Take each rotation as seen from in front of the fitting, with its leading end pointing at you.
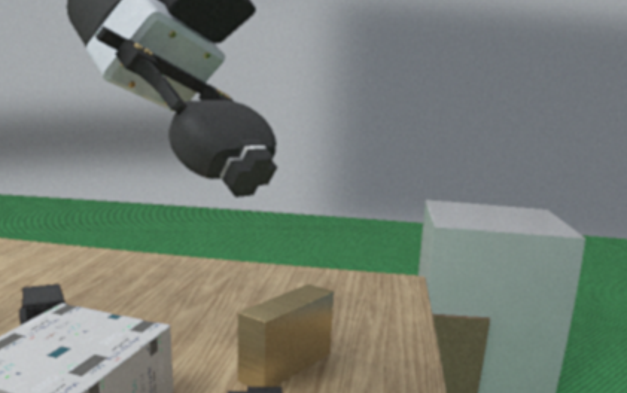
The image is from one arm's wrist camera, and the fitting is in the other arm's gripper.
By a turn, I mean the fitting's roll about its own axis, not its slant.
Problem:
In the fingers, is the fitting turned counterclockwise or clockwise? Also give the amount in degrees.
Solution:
counterclockwise, 23°

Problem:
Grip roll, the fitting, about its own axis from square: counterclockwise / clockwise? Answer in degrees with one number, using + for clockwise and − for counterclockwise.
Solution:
-23
